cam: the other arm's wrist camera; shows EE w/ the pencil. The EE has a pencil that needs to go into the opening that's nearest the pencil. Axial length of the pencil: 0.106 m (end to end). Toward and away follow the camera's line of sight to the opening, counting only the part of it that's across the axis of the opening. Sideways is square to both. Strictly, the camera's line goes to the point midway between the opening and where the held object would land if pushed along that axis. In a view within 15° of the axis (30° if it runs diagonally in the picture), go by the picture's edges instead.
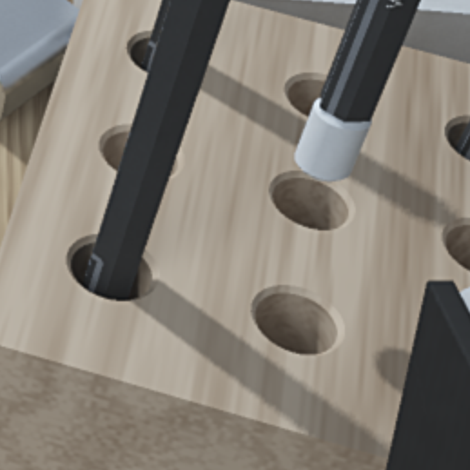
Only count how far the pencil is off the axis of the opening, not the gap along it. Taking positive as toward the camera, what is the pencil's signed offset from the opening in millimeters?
-5.6 mm
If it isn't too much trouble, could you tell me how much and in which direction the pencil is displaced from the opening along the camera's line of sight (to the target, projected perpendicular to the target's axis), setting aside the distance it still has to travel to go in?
5.6 mm away from the camera
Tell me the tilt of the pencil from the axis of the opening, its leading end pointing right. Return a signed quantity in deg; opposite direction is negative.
1
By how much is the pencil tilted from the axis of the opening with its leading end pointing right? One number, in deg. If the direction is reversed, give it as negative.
1
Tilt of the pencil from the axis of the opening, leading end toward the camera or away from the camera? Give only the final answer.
Toward
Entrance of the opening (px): (297, 319)
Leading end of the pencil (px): (320, 168)
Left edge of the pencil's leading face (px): (299, 160)
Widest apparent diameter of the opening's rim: 86 px
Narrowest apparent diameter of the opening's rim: 56 px
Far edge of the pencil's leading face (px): (325, 158)
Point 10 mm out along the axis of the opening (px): (319, 272)
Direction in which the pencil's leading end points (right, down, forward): [-0.15, 0.75, 0.64]
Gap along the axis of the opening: 23.1 mm
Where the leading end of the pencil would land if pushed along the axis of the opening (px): (271, 281)
